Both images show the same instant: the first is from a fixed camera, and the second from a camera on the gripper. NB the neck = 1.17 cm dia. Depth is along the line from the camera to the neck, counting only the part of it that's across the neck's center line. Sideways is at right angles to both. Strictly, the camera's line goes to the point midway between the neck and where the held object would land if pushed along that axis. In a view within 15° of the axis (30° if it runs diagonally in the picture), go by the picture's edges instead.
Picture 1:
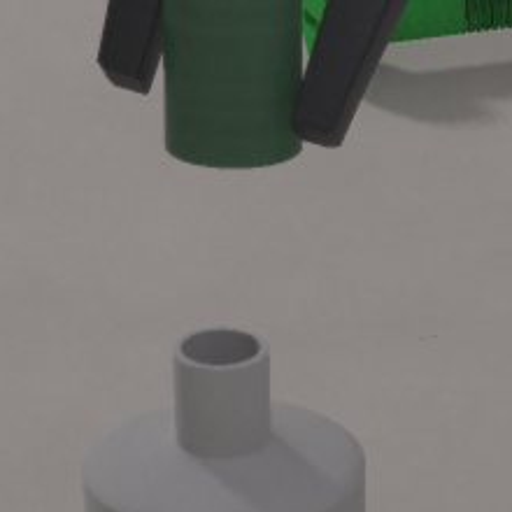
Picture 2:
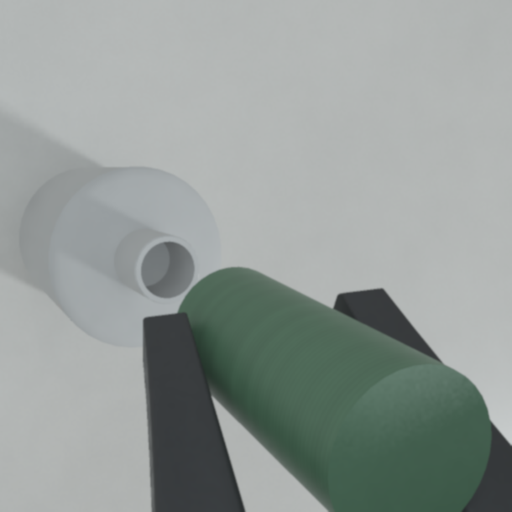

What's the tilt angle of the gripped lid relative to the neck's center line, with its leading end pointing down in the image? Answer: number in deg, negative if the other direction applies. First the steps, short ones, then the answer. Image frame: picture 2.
Leading end at [229, 326]
30 mm back along its center line: [398, 447]
If it were straight, that would be at [393, 411]
The difference has a component of 30.9 px down in the image
At about 11.93 px/mm, that's 30.9 / 11.93 = 2.6 mm
Its back end leans asin(2.6 / 30) = 5° that way, so its leading end points up in the image
=> -5
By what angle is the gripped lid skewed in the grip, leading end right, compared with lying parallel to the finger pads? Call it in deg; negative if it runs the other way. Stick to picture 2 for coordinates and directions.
-12
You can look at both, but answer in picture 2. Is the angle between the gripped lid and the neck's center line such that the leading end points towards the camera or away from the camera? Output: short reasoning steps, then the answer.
If it were straight, the gripped lid would be seen about 30° from end-on
It's seen about 34° from end-on
Its back end leans 34 - 30 = 4° away from the camera, so its leading end points towards the camera
=> towards
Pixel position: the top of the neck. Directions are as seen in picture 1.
[220, 347]
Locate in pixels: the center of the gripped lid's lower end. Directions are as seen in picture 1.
[233, 149]
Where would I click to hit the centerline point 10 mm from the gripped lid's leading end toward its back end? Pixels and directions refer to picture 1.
[233, 65]
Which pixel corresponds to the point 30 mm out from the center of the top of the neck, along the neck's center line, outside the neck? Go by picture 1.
[213, 113]
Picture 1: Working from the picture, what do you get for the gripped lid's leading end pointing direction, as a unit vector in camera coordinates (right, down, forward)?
[-0.03, 0.90, 0.43]
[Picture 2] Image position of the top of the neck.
[168, 269]
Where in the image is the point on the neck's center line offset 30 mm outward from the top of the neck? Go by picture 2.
[258, 307]
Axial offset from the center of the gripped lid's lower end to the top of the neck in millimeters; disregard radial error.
24.3 mm
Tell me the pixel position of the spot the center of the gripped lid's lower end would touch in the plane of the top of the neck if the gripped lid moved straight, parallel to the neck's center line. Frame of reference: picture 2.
[163, 291]
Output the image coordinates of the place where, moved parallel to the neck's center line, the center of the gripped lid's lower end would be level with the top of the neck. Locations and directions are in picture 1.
[238, 336]
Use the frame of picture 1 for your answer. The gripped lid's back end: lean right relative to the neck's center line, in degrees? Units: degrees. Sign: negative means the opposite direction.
+1
